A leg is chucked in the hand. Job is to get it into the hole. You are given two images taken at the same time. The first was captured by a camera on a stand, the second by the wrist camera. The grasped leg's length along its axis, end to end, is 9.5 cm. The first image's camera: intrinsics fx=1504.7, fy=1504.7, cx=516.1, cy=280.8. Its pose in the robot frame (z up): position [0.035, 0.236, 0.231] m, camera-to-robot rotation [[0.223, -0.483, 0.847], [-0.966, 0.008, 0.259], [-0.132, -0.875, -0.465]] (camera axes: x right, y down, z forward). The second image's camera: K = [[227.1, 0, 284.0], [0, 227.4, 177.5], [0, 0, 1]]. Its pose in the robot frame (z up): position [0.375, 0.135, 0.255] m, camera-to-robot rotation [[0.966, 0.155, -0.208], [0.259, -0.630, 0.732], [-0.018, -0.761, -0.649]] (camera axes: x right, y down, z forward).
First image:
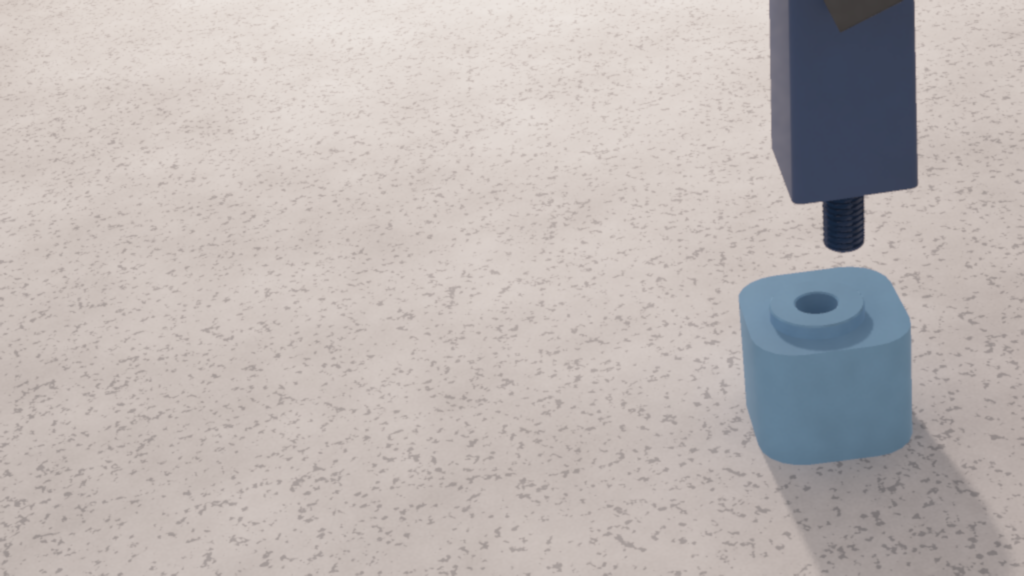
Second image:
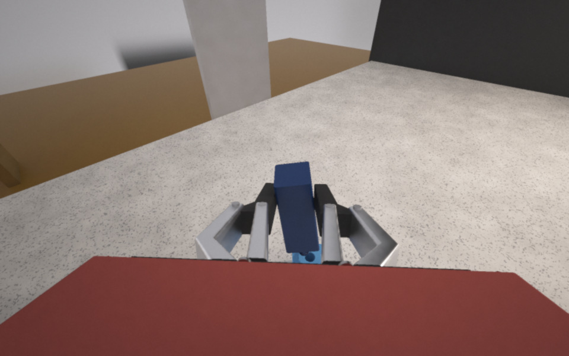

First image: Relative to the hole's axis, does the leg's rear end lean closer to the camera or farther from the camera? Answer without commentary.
Closer
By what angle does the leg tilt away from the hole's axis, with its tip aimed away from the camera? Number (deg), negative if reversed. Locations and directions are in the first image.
7
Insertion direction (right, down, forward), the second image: [0.02, 0.76, 0.65]
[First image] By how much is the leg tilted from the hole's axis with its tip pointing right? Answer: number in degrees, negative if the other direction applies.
-1
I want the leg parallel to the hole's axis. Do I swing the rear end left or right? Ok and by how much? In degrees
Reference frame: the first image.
Left, 1°
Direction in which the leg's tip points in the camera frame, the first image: [0.14, 0.81, 0.57]
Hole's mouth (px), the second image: [309, 256]
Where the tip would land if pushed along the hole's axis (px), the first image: [846, 313]
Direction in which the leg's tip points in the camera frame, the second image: [0.14, 0.76, 0.63]
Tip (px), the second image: [304, 251]
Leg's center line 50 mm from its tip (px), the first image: [840, 52]
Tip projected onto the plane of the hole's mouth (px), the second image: [303, 262]
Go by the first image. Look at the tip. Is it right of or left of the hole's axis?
Right
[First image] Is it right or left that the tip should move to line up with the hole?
Left
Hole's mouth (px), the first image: [816, 302]
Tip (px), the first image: [843, 241]
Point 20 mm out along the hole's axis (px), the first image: [813, 230]
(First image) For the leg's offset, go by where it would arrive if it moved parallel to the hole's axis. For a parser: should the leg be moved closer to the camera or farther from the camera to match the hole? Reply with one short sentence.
It should be moved farther from the camera.
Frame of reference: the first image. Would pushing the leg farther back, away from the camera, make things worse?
No
